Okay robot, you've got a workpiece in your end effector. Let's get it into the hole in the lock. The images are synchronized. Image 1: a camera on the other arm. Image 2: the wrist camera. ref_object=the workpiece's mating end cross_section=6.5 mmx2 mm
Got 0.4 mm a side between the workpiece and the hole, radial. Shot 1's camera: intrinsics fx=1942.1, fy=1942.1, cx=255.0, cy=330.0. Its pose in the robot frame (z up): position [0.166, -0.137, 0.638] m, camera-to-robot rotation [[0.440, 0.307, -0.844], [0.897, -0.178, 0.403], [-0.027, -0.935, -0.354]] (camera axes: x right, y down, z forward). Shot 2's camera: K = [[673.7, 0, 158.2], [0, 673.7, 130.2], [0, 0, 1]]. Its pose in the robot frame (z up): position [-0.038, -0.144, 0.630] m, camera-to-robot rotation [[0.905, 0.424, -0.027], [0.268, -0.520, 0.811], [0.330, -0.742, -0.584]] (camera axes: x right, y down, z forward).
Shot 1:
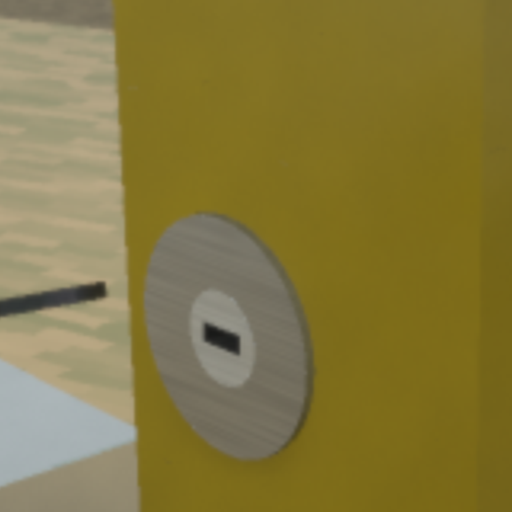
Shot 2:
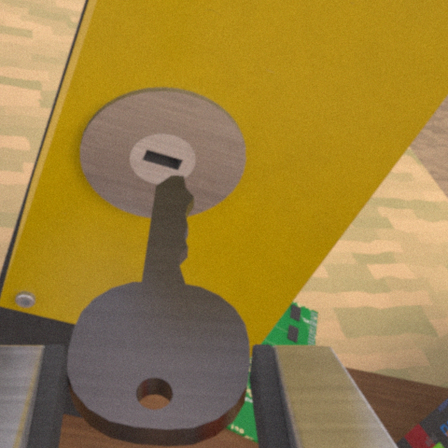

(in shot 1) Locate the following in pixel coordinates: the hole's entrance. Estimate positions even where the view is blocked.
[221, 338]

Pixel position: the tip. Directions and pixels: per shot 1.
[102, 289]

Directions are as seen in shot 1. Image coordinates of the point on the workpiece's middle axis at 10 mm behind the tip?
[27, 303]

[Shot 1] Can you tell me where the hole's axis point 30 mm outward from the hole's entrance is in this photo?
[20, 404]

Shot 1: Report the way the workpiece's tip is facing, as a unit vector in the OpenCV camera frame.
[0.81, -0.17, 0.56]

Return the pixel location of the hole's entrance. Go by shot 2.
[162, 159]

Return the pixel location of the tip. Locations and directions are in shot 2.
[177, 180]

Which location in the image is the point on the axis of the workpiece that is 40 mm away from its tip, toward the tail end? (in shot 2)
[154, 397]

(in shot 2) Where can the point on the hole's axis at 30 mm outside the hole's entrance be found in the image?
[157, 285]

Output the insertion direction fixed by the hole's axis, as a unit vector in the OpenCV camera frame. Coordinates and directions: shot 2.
[0.03, -0.61, 0.79]

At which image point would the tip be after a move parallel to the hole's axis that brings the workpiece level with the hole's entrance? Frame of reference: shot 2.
[178, 116]

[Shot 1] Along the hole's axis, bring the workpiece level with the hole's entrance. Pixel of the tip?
[215, 256]

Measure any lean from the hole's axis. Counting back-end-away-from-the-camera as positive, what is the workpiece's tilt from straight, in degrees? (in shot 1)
2.6 degrees

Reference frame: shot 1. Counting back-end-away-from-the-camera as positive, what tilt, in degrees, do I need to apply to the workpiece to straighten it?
-2.6 degrees

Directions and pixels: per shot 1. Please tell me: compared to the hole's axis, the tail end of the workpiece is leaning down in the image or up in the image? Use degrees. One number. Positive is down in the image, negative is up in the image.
-5.4

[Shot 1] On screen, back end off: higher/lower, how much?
Higher, 5.4°

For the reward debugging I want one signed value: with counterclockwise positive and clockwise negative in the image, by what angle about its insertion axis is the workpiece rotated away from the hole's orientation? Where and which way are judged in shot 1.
19.2°

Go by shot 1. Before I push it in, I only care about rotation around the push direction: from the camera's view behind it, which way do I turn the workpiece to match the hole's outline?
Clockwise

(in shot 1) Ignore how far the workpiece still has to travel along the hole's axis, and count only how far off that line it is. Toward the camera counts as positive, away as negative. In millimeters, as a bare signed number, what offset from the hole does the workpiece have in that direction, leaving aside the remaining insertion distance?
3.8

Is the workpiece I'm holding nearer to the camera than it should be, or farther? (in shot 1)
It's nearer than it should be.

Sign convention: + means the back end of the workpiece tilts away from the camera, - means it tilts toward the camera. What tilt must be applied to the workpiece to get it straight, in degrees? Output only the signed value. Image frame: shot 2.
+5.1

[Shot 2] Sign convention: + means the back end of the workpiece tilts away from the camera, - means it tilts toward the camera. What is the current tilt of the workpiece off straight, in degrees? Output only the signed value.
-5.1
